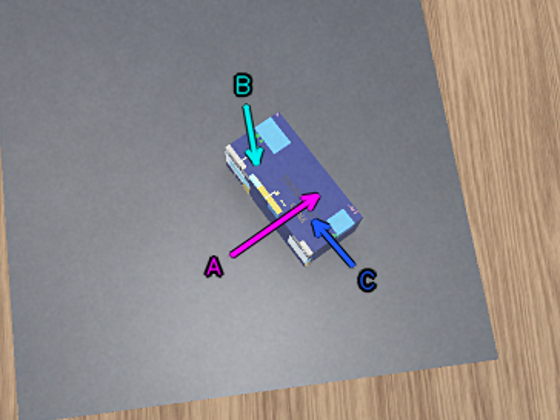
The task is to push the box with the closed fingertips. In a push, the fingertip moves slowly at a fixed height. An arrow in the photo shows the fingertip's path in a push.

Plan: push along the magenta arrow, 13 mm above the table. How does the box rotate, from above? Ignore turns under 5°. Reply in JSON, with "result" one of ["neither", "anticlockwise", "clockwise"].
{"result": "anticlockwise"}
